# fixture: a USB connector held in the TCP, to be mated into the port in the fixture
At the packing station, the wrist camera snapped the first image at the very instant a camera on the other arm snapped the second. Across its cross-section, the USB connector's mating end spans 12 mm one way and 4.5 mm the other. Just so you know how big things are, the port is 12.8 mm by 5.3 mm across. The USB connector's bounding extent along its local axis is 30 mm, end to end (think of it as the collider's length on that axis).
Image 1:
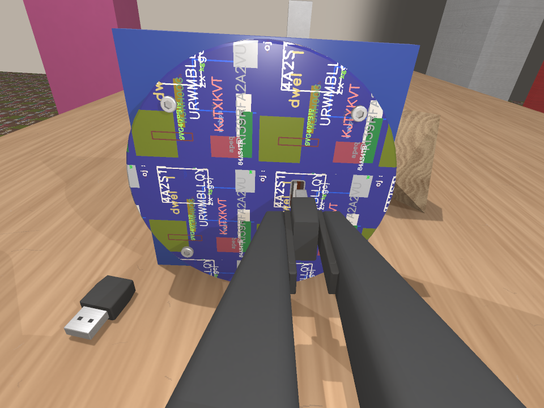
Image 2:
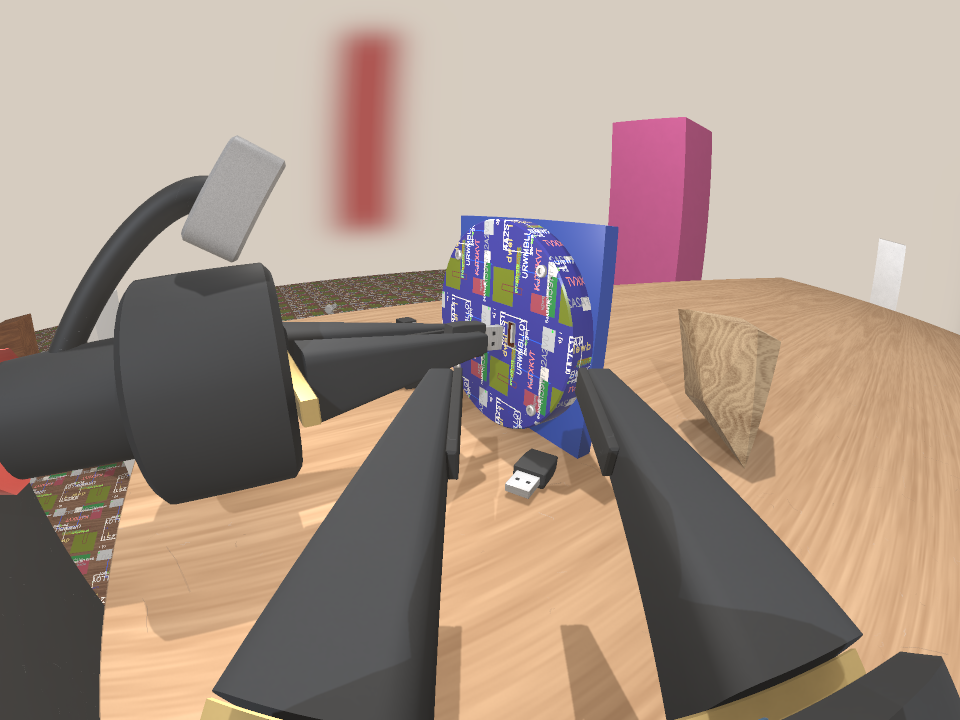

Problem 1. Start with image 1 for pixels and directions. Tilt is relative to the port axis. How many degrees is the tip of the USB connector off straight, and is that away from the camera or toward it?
5.4°, away from the camera

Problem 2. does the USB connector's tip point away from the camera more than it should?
yes

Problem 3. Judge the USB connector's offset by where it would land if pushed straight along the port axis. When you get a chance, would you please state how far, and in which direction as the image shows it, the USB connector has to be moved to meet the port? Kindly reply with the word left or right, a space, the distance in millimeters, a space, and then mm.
left 0.9 mm

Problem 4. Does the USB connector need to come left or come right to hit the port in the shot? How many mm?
Left, 0.9 mm
